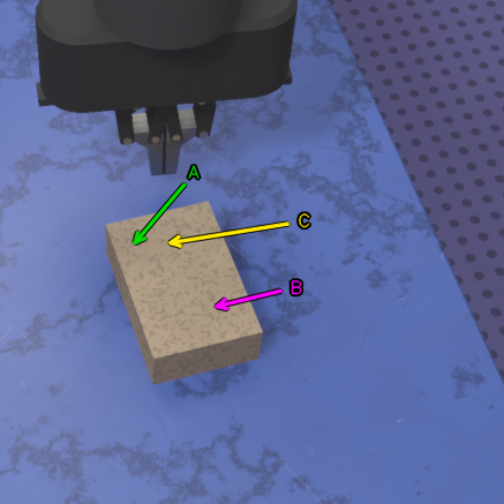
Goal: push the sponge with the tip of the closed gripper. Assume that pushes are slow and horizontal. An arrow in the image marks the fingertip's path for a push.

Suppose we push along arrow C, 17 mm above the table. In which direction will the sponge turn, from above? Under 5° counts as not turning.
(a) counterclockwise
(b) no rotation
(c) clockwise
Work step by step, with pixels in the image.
The push goes from (287, 223) to (170, 242).
In the image, it goes mostly left.
The center of mass is at (181, 290). Projected to the push's height, it's at (181, 285).
The push's line passes above the center of mass.
Pushing left, above the center of mass, turns it counterclockwise.
Answer: a
